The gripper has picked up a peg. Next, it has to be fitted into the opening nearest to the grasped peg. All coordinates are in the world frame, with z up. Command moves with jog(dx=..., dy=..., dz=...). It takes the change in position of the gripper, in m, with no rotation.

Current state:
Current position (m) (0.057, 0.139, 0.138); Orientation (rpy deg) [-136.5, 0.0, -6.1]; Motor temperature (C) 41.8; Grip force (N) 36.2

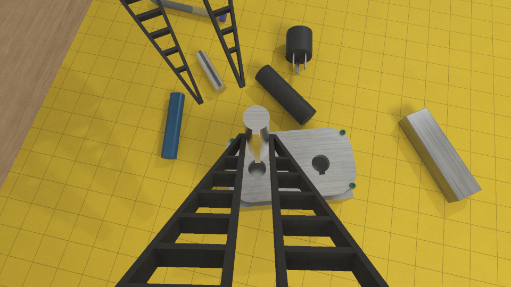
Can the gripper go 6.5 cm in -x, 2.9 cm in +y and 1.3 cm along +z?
jog(dx=-0.065, dy=0.029, dz=0.013)

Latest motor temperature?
41.8 C
